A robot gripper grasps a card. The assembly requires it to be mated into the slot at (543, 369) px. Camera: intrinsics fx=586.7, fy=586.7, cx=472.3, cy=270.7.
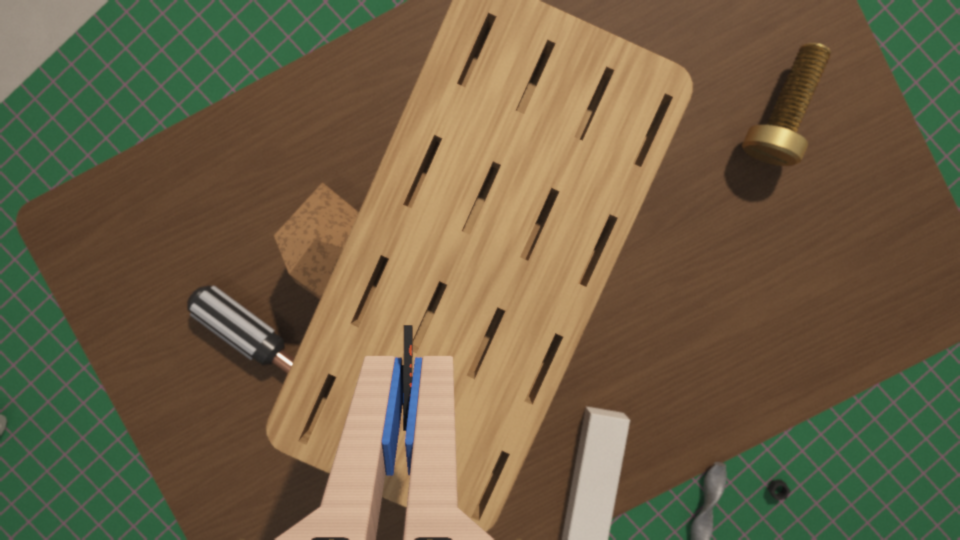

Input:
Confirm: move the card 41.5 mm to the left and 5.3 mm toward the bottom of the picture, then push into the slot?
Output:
No. That move goes the wrong way. Swing the card's rear end 6° to the left and 9° toward the bottom of the picture, pivoting on its leading end. Twist it 24° clockwise, as seen from its rear end. Move the card 41.5 mm to the right and 5.3 mm toward the bottom of the picture. Then guide it straight in.
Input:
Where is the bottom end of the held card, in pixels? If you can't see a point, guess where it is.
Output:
[408, 370]
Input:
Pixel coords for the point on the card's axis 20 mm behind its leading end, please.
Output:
[408, 374]
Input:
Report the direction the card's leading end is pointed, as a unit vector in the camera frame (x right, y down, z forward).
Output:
[-0.10, 0.11, 0.99]
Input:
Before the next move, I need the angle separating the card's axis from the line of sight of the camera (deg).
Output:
3°
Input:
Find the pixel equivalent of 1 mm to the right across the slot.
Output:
3.0
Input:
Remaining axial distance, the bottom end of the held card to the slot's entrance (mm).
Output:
Unclear from nearly end-on: roughly 15 to 36 mm. A side view would help.
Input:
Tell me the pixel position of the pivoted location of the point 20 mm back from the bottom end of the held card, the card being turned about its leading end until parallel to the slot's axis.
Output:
[400, 386]
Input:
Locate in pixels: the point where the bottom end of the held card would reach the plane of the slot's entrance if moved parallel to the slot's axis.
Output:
[417, 353]
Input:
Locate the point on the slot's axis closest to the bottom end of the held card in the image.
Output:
[555, 388]
